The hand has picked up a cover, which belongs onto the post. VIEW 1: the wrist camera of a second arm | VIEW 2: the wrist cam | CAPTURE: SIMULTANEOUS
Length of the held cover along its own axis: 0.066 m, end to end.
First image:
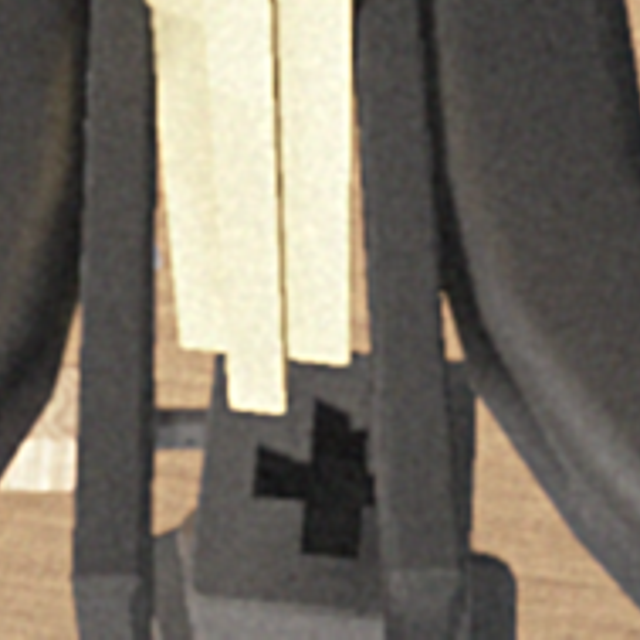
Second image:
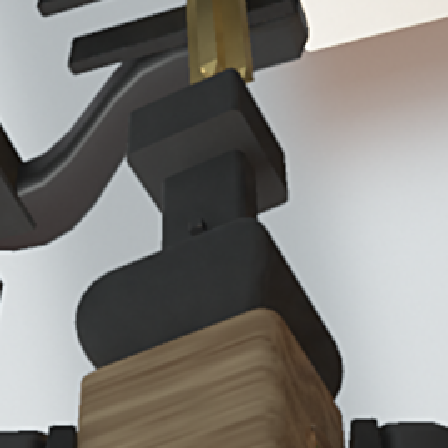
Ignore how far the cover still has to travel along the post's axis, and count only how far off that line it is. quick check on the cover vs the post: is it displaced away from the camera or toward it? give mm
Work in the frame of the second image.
toward the camera, 3 mm
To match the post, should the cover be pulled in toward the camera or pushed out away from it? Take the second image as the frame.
Pushed out
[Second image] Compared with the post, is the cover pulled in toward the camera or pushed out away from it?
Pulled in
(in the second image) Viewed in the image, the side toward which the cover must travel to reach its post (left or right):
Right
